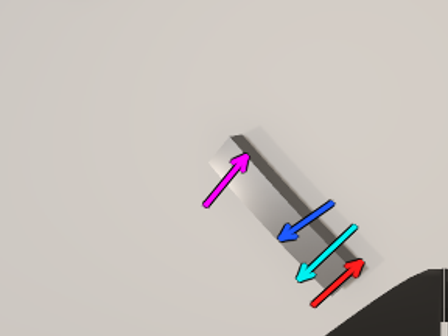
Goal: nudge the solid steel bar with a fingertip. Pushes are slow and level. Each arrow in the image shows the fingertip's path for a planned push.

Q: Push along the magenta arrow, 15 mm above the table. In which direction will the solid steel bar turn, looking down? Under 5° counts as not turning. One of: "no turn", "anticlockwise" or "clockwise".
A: clockwise
